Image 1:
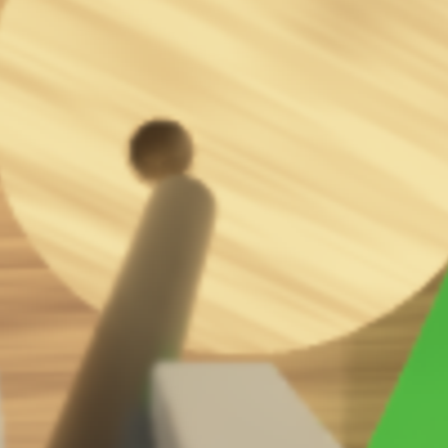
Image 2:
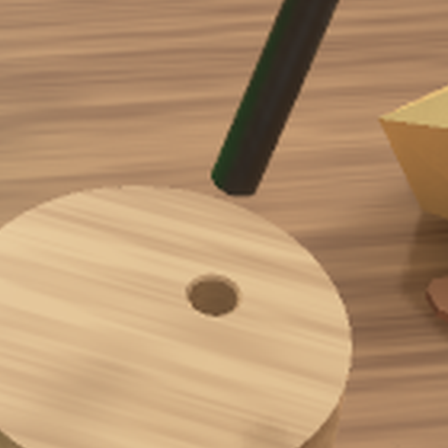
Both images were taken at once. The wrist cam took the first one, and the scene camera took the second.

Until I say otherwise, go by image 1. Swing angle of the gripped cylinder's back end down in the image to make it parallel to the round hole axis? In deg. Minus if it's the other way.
-1
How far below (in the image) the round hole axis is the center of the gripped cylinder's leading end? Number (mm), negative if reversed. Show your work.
Tip at (182, 210), round hole at (162, 151)
Gap along the axis ≈ 20.4 mm
Pushed straight in, it lands at (154, 158)
Its miss has a component of 6.5 px down in the image
Scale that way ≈ 10.27 px/mm
Offset = 6.5 / 10.27 = 0.6 mm
Final answer: 0.6
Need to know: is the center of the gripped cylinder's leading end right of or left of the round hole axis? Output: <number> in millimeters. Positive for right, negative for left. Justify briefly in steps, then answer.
Tip at (182, 210), round hole at (162, 151)
Gap along the axis ≈ 20.4 mm
Pushed straight in, it lands at (154, 158)
Its miss has a component of 7.9 px left
Scale that way ≈ 10.4 px/mm
Offset = 7.9 / 10.4 = 0.8 mm
Final answer: -0.8
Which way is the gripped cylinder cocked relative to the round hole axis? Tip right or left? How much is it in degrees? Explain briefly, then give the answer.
Tip at (182, 210)
50 mm back along its center line: (111, 423)
If it were straight, that would be at (289, 414)
The difference has a component of 175.4 px left
At about 16.68 px/mm, that's 175.4 / 16.68 = 10.5 mm
Its back end leans asin(10.5 / 50) = 12° that way, so its tip points right
Final answer: 12 deg right
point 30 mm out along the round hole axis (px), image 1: (207, 231)
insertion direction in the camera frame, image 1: [0.00, -0.24, 0.97]
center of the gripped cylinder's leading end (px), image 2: (234, 180)
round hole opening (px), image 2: (213, 295)
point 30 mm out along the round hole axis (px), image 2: (237, 128)
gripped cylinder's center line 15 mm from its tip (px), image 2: (272, 91)
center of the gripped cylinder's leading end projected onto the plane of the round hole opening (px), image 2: (218, 291)
